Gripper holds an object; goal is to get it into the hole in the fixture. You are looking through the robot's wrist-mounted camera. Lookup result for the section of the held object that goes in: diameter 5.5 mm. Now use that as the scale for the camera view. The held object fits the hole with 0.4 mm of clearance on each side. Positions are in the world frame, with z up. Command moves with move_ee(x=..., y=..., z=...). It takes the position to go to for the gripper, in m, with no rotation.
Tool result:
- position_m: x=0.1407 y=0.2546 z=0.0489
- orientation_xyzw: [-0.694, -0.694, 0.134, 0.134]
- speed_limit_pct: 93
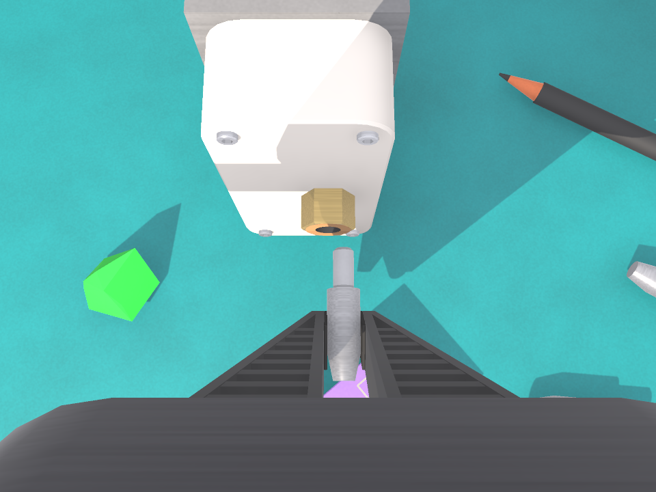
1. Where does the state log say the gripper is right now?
x=0.1407 y=0.2546 z=0.0489
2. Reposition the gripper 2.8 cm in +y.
move_ee(x=0.1407, y=0.2826, z=0.0489)
